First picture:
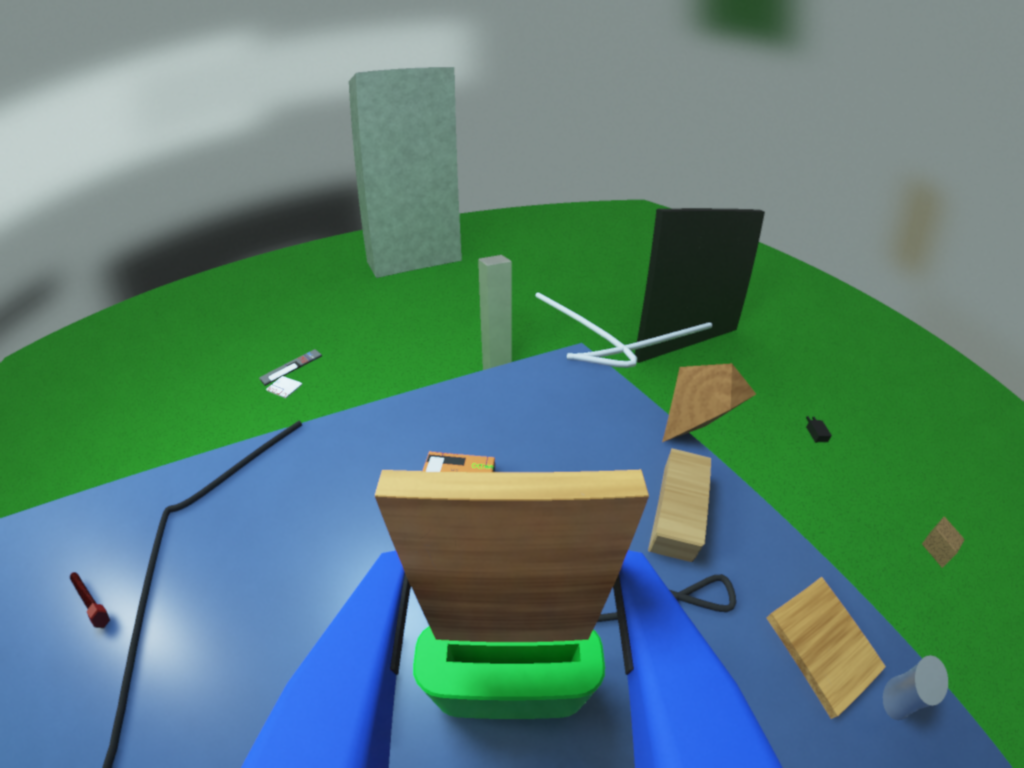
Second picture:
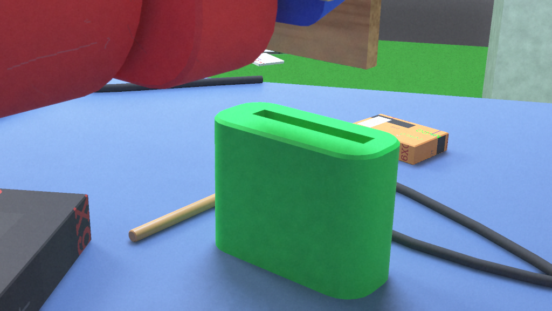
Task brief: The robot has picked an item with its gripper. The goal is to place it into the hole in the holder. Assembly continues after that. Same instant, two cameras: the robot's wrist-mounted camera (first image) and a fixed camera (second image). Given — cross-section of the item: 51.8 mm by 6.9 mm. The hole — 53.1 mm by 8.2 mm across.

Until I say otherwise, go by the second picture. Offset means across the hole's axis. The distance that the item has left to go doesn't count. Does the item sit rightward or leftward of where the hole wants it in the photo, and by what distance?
Leftward, 1 mm
